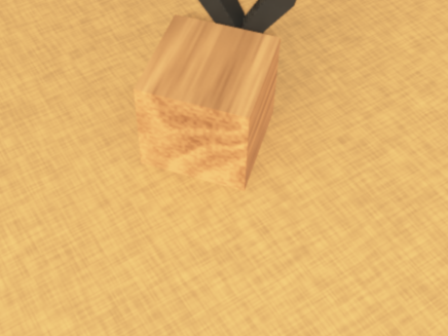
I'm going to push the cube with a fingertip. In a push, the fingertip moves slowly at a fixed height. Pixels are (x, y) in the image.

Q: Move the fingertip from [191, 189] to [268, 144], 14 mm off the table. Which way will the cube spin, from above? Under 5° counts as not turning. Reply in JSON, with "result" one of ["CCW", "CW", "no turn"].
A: {"result": "CCW"}
